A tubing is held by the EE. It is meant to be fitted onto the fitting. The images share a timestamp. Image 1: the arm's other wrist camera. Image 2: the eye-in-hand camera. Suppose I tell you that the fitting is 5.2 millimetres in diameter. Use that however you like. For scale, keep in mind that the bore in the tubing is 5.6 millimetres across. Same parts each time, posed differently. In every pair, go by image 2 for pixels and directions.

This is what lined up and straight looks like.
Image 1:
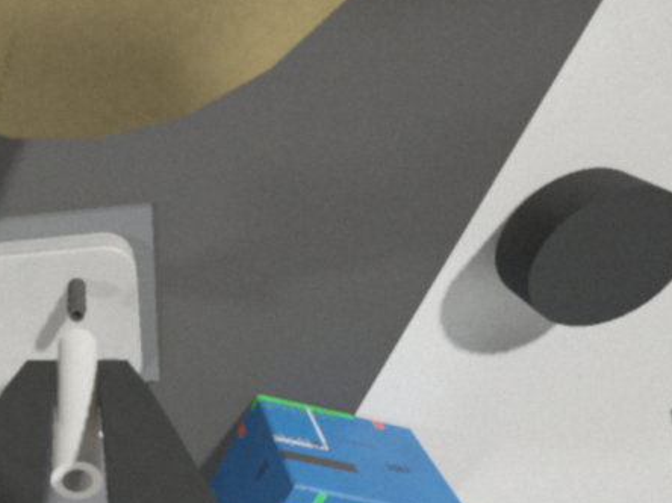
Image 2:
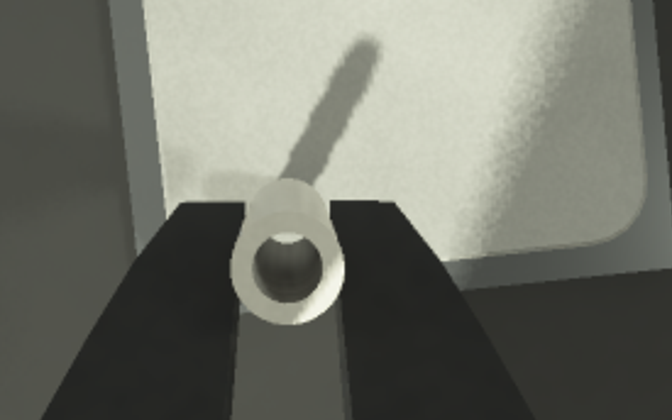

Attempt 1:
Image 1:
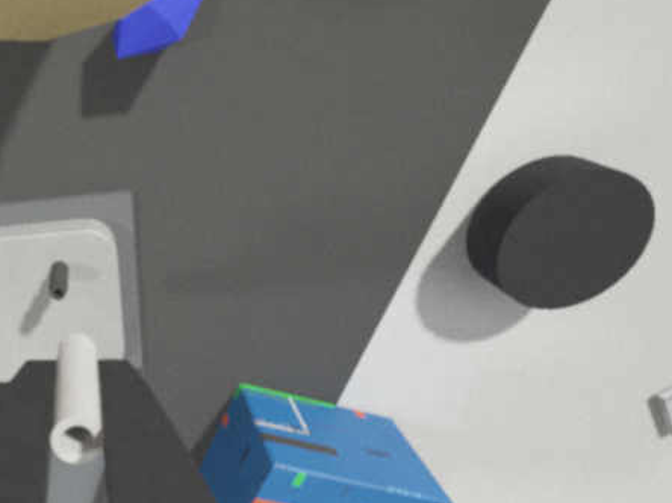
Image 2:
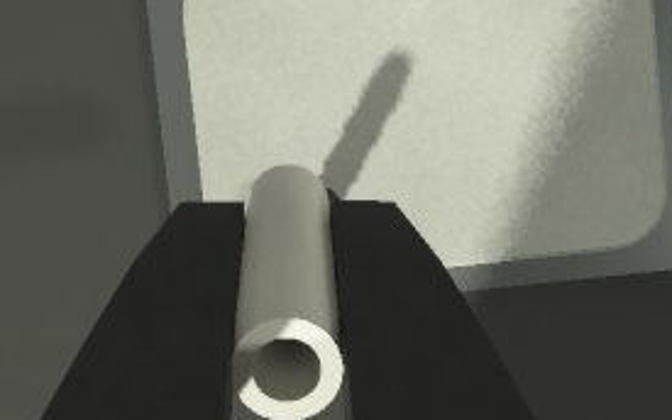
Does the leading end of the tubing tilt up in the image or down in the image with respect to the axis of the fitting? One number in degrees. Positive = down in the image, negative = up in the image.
-10

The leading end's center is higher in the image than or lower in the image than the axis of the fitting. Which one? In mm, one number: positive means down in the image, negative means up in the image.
-5.2
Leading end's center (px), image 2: (287,202)
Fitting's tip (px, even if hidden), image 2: (325,221)
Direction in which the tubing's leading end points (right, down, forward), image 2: [0.00, -0.27, 0.96]
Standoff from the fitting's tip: 20.9 mm

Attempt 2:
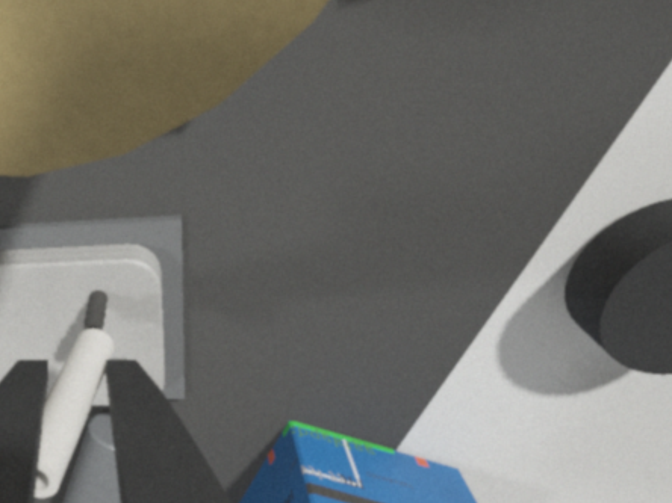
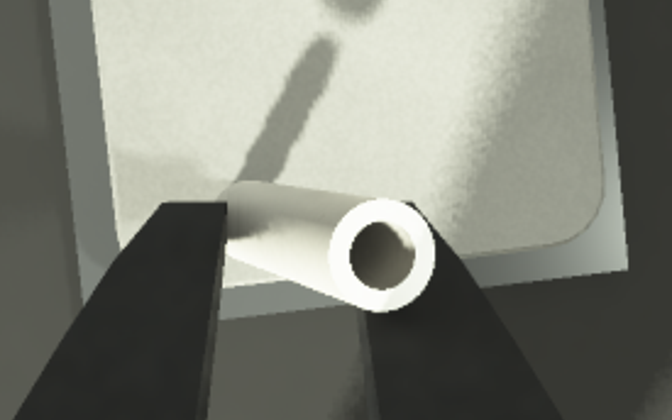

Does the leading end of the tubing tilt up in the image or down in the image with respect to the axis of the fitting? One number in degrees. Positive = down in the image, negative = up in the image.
+1

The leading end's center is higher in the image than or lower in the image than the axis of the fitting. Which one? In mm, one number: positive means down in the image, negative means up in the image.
+0.4
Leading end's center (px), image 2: (248,220)
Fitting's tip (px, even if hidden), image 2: (254,212)
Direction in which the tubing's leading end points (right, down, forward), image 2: [-0.28, -0.02, 0.96]
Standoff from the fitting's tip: 6.8 mm

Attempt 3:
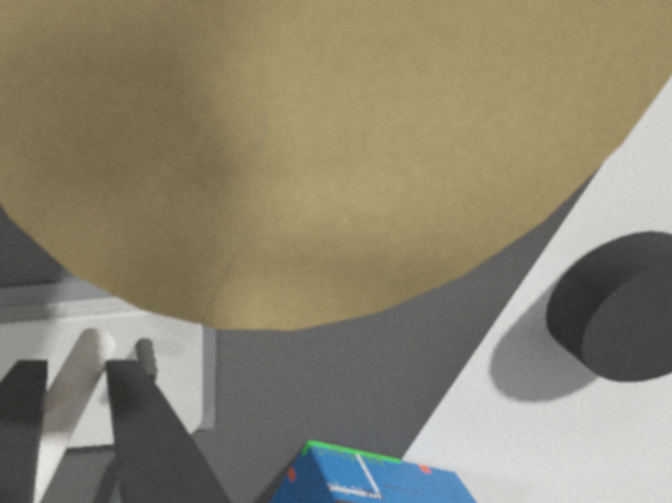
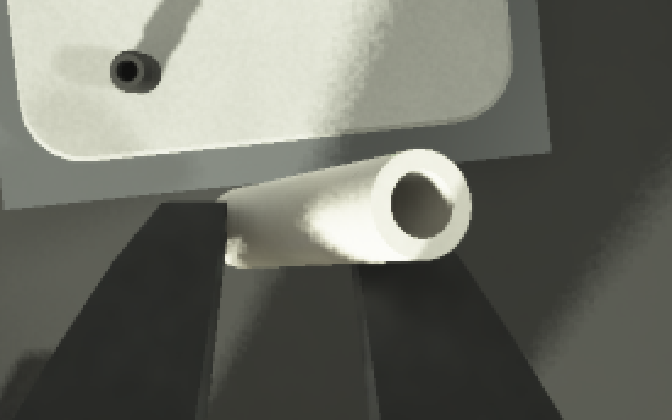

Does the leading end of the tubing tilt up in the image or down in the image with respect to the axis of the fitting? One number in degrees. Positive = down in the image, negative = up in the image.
+8

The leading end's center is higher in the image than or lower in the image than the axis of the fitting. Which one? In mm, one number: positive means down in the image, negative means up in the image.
+17.8
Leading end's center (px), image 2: (244,227)
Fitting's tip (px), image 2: (127,71)
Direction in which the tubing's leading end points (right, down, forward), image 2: [-0.36, 0.09, 0.93]
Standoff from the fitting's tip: 10.4 mm
